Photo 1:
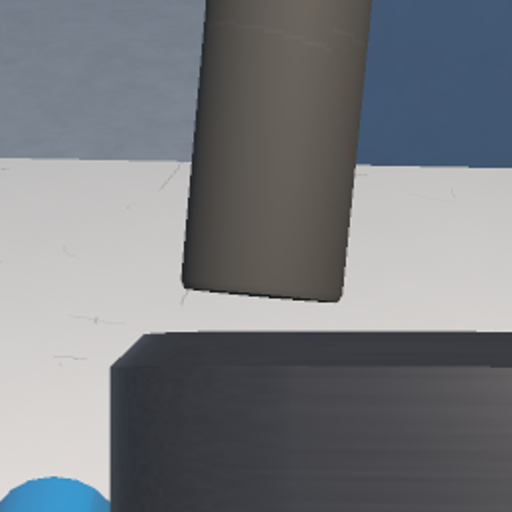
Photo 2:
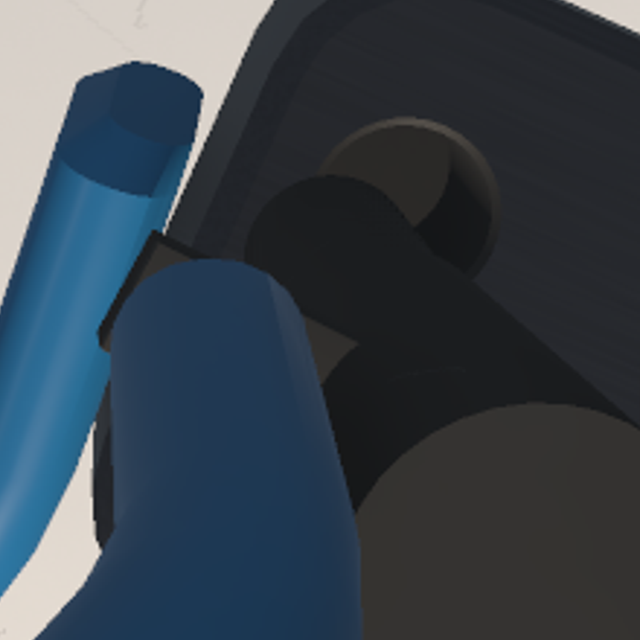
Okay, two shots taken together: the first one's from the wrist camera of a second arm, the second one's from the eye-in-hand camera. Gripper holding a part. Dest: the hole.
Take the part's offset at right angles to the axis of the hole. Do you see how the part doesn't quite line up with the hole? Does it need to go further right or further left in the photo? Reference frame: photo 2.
It needs to go further right.

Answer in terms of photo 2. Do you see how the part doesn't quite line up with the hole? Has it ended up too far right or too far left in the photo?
It's ended up too far left.

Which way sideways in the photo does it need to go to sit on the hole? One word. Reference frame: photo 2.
right

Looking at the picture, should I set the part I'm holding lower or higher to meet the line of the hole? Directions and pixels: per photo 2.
higher

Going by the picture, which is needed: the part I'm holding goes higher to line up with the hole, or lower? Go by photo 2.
higher

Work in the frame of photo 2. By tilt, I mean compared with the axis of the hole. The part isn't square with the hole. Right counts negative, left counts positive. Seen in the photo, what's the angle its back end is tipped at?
-4°

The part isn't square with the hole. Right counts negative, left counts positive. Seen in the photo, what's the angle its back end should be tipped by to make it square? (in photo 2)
4°

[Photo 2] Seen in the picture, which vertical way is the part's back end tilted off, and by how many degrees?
Down, 3°
